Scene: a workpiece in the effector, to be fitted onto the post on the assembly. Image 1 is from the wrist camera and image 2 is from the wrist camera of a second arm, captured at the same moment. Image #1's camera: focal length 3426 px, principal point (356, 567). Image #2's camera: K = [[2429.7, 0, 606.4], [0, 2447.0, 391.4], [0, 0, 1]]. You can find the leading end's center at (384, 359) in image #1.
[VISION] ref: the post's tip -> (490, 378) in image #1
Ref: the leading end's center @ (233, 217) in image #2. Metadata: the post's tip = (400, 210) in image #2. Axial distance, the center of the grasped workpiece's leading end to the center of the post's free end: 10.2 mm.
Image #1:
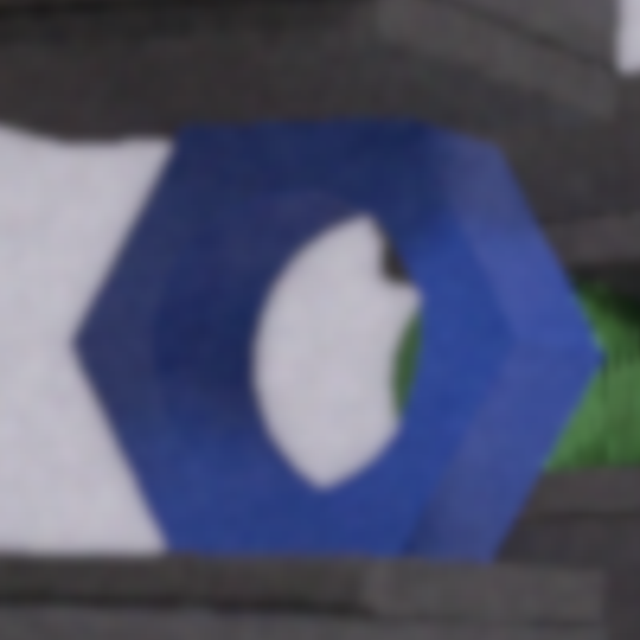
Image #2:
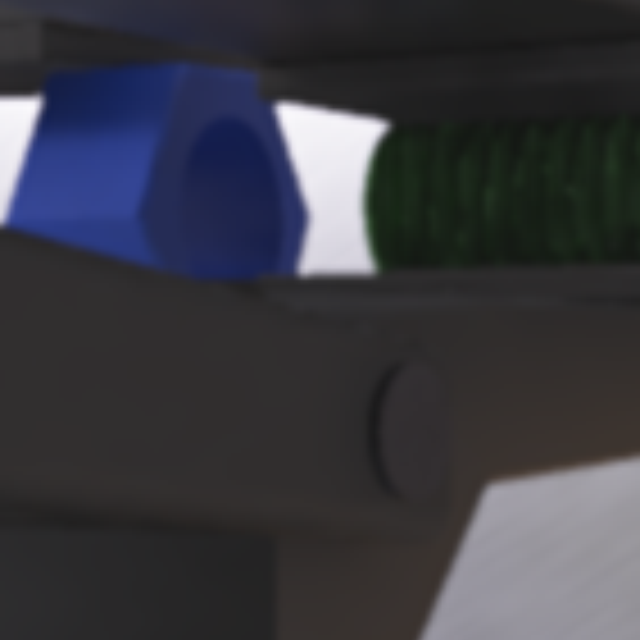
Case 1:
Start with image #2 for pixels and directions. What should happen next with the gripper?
It's lined up and straight, so push it straight on.
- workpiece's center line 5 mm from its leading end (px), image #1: (327, 348)
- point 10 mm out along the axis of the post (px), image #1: (387, 359)
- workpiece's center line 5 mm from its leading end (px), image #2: (155, 220)
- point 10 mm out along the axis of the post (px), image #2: (237, 216)
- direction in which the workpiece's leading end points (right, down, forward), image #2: [0.93, -0.01, -0.37]
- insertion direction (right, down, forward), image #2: [0.93, -0.01, -0.37]
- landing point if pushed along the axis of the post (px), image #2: (400, 210)
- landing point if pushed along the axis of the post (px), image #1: (490, 378)
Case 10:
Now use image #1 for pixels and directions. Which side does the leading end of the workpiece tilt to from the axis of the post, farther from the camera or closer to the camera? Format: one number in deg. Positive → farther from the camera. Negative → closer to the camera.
0
